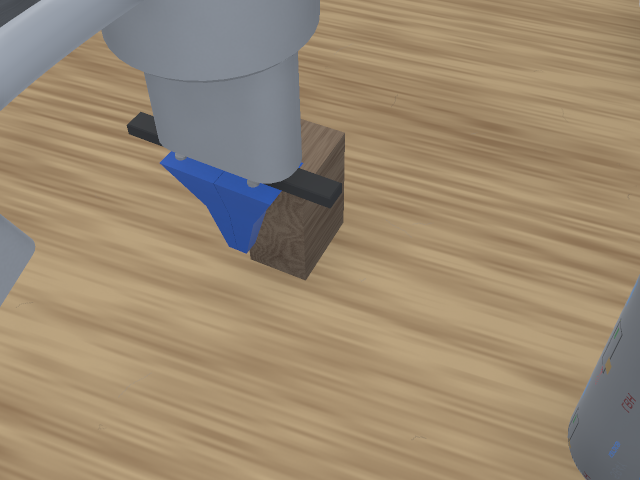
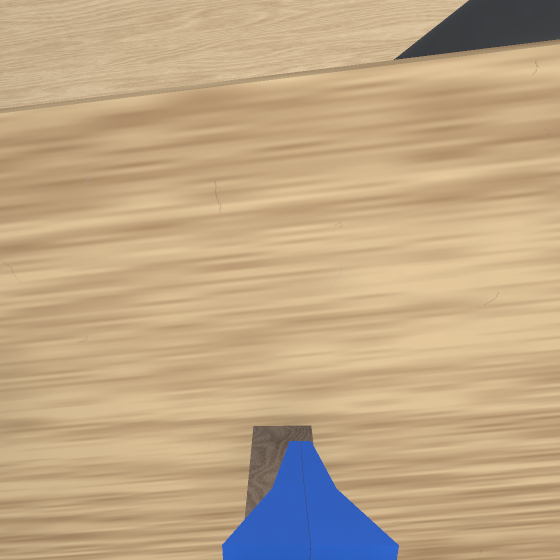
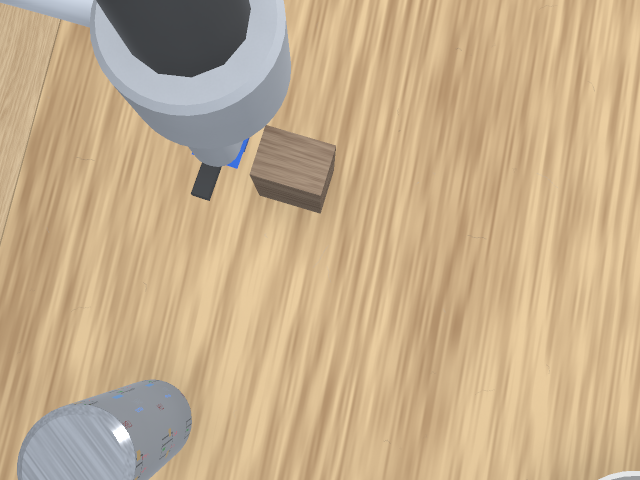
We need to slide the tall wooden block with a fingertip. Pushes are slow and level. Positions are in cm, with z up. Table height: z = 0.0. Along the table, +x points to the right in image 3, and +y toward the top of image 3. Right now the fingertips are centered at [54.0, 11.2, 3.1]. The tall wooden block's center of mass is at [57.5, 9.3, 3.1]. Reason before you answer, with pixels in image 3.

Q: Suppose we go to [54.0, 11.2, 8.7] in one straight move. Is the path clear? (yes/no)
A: Path of the gripper's tip: [241, 143] to [229, 115]
Height above the table: 3.1 cm to 8.7 cm
Nothing is in the way.
Answer: yes
